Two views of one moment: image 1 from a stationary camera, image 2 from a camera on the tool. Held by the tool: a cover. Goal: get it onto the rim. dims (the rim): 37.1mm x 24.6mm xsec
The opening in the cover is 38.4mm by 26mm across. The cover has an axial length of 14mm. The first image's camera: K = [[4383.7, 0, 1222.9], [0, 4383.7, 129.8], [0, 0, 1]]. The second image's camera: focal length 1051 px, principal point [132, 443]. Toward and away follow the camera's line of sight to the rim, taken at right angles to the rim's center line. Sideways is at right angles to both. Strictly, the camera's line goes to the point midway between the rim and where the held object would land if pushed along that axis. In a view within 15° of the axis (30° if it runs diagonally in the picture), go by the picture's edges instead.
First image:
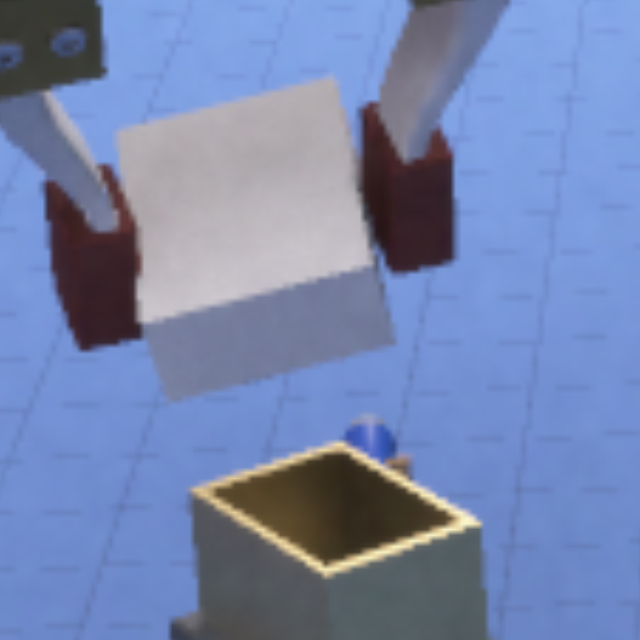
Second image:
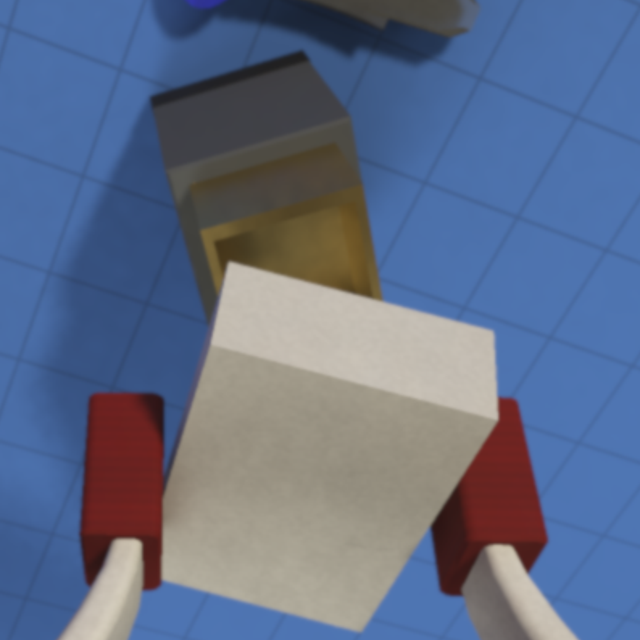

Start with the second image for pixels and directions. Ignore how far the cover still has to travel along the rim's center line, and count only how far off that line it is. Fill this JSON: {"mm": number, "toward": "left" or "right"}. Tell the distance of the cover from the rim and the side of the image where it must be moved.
{"mm": 4.9, "toward": "right"}

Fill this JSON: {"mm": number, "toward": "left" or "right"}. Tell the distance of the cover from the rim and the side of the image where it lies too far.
{"mm": 4.9, "toward": "left"}

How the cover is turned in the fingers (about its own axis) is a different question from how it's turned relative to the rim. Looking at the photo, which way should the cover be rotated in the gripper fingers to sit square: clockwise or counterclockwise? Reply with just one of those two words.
counterclockwise

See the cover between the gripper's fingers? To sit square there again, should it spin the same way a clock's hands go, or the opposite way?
It should spin the opposite way to a clock's hands, by 11°.

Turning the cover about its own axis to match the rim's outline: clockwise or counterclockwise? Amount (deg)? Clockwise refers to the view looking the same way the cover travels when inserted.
counterclockwise, 27°

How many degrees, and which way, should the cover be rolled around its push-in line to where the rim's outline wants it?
27° counterclockwise.

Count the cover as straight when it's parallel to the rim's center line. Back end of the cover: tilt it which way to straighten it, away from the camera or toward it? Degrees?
Toward the camera, 9°

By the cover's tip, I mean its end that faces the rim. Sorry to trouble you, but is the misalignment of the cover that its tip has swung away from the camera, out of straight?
No

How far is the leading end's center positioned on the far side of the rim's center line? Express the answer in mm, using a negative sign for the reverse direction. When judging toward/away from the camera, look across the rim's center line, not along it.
-4.4

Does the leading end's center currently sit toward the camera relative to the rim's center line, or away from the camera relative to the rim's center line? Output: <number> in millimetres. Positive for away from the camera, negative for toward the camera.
-4.4

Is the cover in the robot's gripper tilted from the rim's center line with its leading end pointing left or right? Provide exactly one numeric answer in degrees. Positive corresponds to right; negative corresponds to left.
18
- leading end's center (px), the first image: [266, 276]
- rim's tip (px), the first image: [333, 505]
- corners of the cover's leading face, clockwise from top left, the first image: [141, 210], [358, 155], [396, 346], [168, 405]
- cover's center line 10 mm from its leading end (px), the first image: [248, 221]
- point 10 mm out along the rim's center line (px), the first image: [328, 440]
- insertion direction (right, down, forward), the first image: [0.00, 0.94, 0.35]
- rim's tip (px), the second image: [304, 316]
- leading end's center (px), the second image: [305, 421]
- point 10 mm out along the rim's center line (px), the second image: [316, 345]
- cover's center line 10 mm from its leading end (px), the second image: [298, 479]
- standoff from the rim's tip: 34.9 mm
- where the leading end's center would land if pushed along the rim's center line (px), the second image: [266, 303]
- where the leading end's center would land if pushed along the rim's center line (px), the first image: [285, 508]
